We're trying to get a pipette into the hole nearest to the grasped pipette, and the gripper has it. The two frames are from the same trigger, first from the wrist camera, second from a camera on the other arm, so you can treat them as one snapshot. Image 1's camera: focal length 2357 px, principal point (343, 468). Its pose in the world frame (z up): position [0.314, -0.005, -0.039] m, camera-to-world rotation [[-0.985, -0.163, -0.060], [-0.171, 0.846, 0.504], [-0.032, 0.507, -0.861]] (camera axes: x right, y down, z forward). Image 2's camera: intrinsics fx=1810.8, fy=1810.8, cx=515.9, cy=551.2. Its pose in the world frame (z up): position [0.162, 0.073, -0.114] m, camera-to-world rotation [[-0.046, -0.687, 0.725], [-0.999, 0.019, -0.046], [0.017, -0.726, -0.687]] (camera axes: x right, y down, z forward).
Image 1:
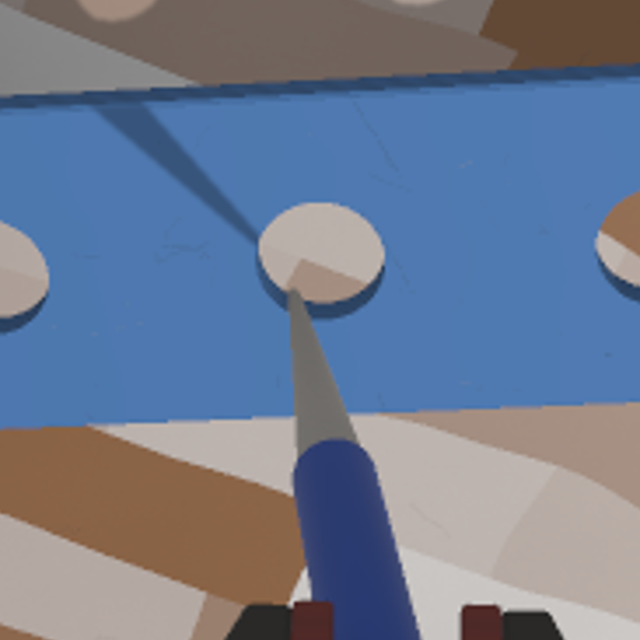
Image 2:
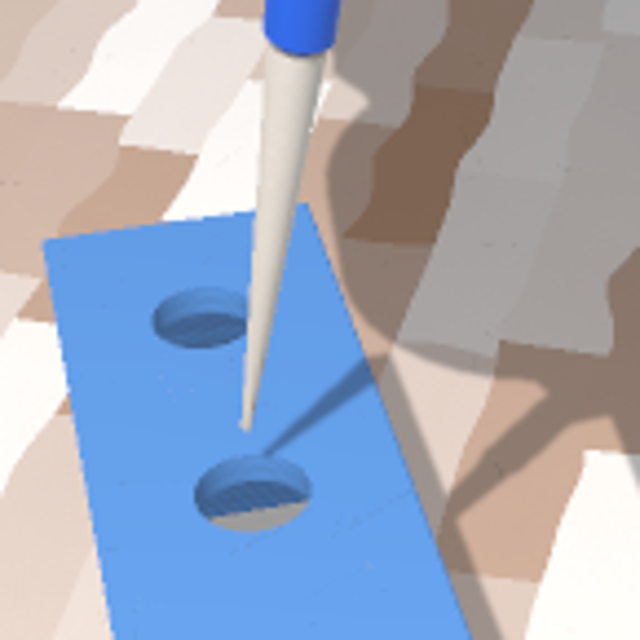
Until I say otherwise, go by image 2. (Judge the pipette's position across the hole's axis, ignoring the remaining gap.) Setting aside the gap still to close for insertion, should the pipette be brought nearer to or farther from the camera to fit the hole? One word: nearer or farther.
nearer

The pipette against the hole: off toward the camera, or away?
away

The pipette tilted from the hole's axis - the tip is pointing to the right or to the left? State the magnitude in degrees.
10 degrees left

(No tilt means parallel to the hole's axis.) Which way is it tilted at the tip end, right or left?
left

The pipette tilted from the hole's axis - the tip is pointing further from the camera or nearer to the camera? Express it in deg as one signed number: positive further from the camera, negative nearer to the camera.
6

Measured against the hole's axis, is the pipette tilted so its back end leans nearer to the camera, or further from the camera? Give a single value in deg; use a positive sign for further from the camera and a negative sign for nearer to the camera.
-6

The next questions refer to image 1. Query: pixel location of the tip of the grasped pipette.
(293, 293)

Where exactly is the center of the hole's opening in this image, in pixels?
(320, 262)

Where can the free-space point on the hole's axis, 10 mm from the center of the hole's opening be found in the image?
(316, 309)

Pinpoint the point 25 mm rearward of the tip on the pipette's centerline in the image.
(313, 381)

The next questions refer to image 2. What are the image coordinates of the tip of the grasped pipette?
(246, 427)

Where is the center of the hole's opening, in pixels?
(253, 492)

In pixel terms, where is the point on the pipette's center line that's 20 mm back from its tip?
(266, 278)

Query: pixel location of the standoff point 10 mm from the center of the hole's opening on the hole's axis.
(244, 418)

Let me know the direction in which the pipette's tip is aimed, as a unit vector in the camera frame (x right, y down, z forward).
[-0.20, 0.66, 0.73]

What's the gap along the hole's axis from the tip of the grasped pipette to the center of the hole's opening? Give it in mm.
7.0 mm

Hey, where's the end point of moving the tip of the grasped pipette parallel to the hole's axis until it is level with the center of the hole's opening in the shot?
(251, 478)

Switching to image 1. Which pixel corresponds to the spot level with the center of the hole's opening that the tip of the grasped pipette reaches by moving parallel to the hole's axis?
(297, 260)
